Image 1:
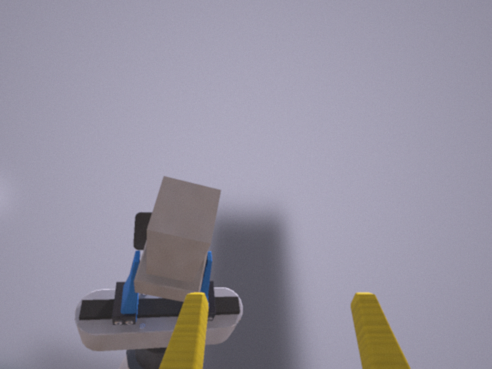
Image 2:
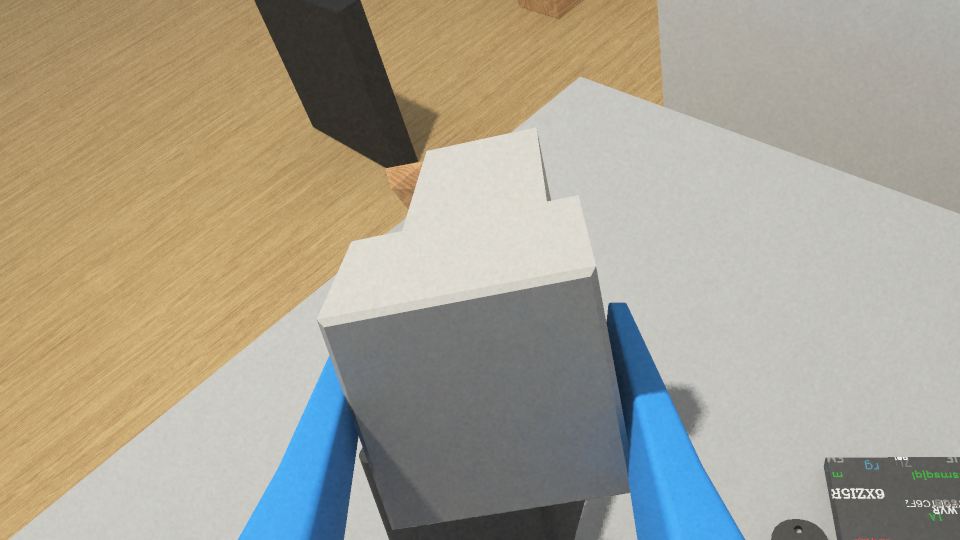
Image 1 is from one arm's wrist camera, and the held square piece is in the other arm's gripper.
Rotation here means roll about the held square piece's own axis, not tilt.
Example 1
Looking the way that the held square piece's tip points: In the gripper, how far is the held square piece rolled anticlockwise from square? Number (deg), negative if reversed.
12

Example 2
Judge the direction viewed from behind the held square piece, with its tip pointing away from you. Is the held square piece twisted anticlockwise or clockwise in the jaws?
anticlockwise

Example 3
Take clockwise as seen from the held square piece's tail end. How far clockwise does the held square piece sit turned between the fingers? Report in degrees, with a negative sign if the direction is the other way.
-12
